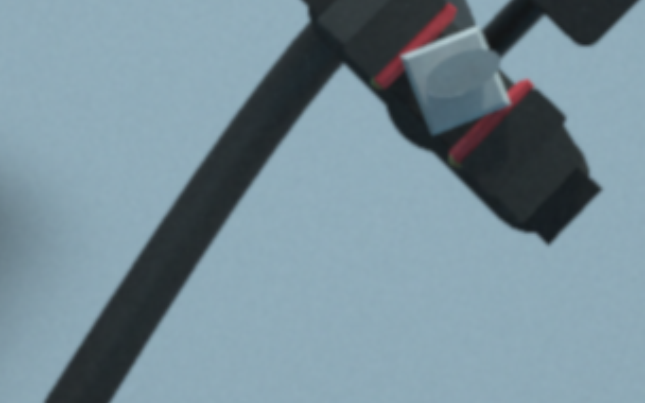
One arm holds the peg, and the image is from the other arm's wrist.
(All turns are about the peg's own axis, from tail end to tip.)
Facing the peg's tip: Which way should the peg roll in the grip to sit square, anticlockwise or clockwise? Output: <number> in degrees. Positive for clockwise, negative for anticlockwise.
-24

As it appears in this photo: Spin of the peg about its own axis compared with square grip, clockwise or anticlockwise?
clockwise

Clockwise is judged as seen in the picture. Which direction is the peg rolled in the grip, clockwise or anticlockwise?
clockwise

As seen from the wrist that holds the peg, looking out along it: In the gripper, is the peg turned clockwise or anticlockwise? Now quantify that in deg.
24° anticlockwise
